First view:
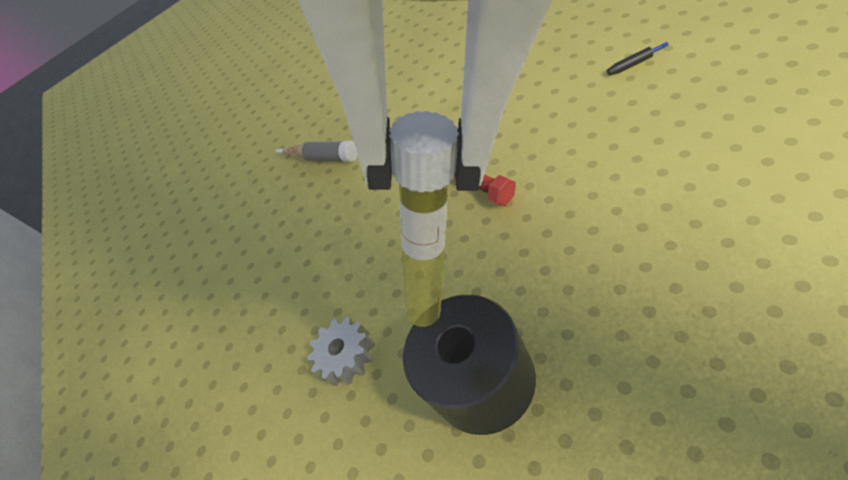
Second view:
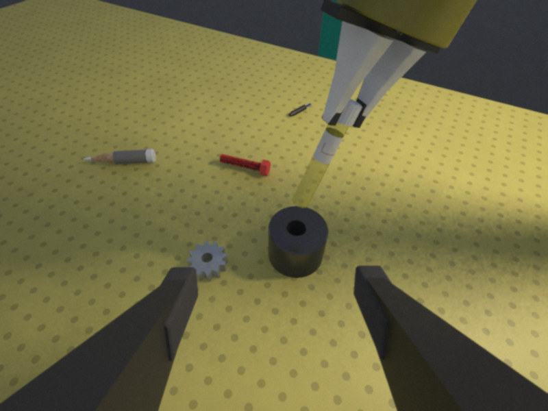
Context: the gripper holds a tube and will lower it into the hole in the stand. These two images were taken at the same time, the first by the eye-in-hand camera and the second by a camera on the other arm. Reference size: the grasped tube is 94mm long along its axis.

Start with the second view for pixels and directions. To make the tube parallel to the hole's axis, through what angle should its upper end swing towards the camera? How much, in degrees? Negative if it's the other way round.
14
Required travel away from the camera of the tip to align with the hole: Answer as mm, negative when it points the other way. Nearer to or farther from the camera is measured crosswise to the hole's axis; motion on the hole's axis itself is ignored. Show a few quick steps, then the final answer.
The second view: tip at (299, 202), hole at (296, 227)
The first view: tip at (422, 312), hole at (455, 343)
Let g be the gap along the axis, d the offset away from the second view's camera, and s the offset to the right in the second view
s ≈ 0.3 mm
In the second view it looks 21.4 mm out along the axis: 0.6 g + 0.8 d = 21.4
In the first view it looks -2.9 mm across the axis (right is positive): 0.92 d + 0.4 s = -2.9
Solving: g = 40.0 mm, d = -3.3 mm
Final answer: 3.3
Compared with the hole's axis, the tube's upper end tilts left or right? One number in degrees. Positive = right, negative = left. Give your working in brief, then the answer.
Tip at (299, 202)
50 mm back along its center line: (323, 154)
If it were straight, that would be at (304, 159)
The difference has a component of 18.5 px right
At about 1.31 px/mm, that's 18.5 / 1.31 = 14.1 mm
Its upper end leans asin(14.1 / 50) = 16° that way, so its tip points left
Final answer: 16
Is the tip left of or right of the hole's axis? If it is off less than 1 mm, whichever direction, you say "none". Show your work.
Tip at (299, 202), hole at (296, 227)
Gap along the axis ≈ 39.9 mm
Pushed straight in, it lands at (296, 230)
Its miss has a component of 0.4 px right
Scale that way ≈ 1.04 px/mm
Offset = 0.4 / 1.04 = 0.4 mm
Final answer: none
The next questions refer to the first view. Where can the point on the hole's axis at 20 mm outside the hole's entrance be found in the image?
(441, 325)
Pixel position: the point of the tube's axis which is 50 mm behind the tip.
(423, 236)
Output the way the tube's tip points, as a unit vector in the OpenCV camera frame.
[-0.02, 0.63, 0.78]
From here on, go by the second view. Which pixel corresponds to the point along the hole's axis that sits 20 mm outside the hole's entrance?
(298, 214)
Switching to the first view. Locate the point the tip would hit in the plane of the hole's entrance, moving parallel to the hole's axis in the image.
(452, 349)
